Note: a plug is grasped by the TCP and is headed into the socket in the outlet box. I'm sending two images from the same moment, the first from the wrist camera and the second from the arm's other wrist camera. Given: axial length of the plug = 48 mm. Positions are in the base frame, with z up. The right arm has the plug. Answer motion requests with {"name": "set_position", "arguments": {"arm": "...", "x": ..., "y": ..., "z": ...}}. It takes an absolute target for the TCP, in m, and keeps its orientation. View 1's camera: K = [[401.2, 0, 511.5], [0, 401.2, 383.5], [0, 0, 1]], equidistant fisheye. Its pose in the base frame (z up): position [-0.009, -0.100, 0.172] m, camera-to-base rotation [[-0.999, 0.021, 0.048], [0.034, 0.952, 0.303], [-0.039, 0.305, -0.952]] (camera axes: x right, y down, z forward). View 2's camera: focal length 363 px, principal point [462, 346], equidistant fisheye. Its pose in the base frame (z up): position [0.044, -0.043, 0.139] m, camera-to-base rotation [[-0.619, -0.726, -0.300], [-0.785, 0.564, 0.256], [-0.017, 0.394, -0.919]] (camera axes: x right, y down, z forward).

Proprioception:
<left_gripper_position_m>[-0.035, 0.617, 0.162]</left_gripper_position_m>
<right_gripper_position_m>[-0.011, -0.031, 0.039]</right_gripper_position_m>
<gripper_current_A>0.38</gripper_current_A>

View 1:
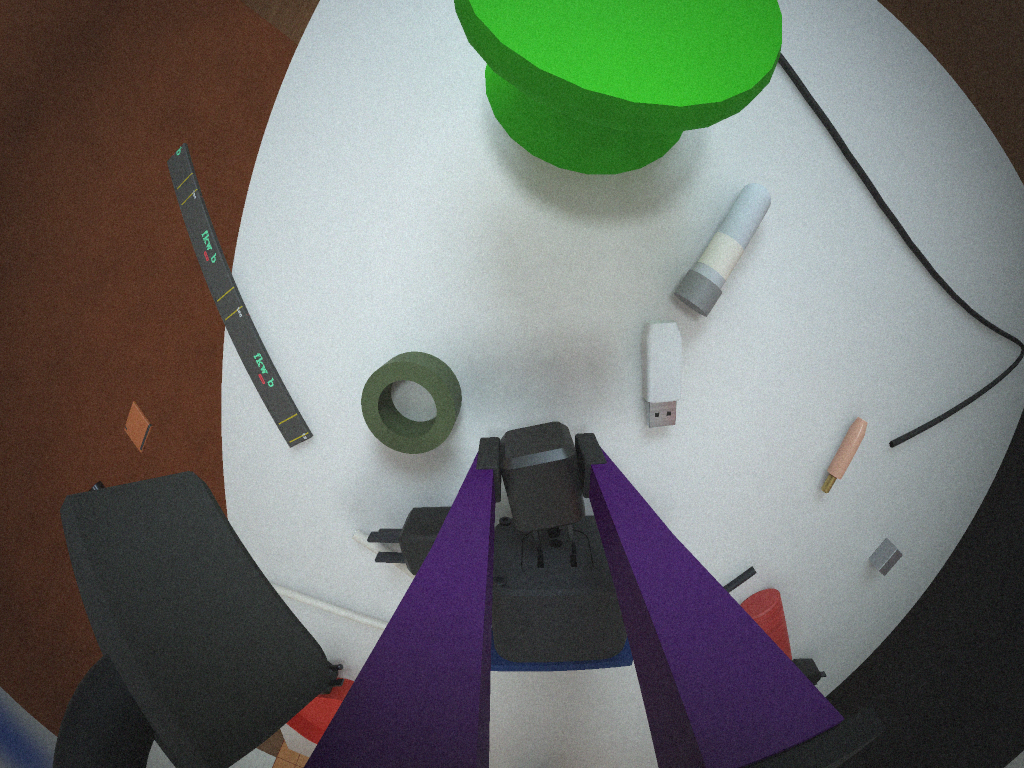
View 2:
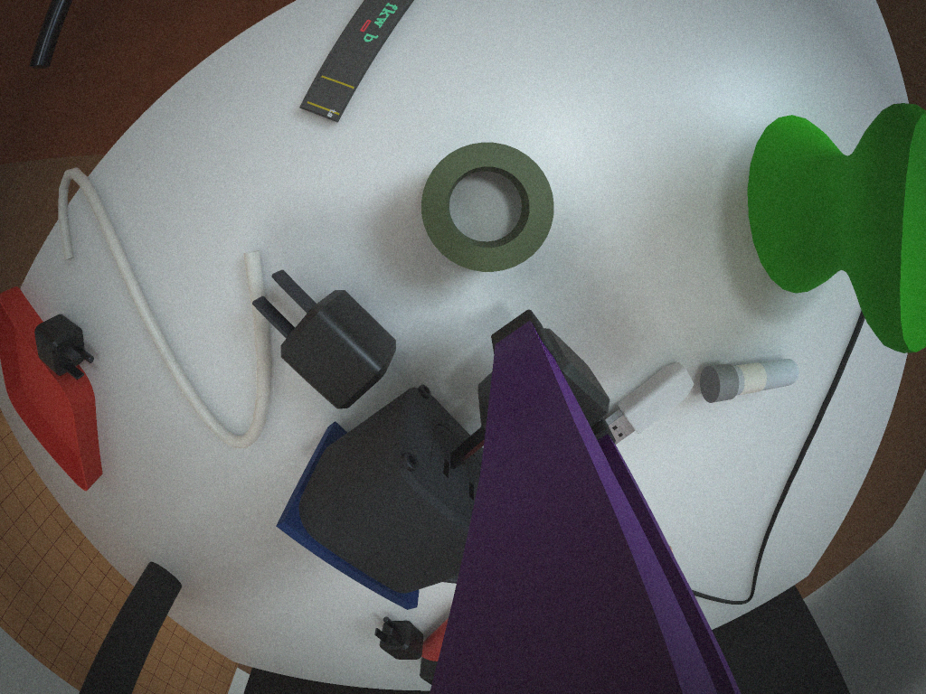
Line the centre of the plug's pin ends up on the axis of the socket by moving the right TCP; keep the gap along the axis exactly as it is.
{"name": "set_position", "arguments": {"arm": "right", "x": -0.011, "y": -0.031, "z": 0.041}}
